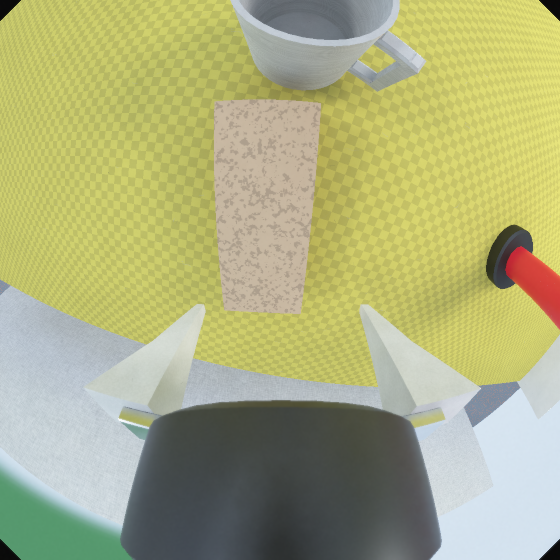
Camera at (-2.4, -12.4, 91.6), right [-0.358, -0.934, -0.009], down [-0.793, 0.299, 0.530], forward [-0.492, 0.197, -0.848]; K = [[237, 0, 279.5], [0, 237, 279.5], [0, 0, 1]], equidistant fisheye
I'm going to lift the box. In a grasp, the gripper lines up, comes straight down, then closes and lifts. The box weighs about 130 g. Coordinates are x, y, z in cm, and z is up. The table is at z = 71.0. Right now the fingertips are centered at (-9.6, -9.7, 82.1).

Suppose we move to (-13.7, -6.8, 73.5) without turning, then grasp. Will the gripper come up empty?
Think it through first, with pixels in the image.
Open fingertips: (225, 290) and (313, 290)
Their height above the table: 2.5 cm
Way in: clear.
The fingers overlap it by 2.3 cm from their tips.
Width at the pads: 6.7 cm
Once gripped, the pads press on it head-on.
Weight: about 130 g
Center of mass: (265, 210), 7.6 cm horizontally from the middle of where it's gripped
The pads can hold that.
Answer: No

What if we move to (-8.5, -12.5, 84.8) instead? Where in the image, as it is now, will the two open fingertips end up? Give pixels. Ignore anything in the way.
(231, 311) and (431, 308)

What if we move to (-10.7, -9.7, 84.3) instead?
(204, 351) and (373, 351)

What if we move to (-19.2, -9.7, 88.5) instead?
(269, 475) and (392, 463)

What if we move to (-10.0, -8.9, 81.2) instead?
(201, 306) and (344, 306)
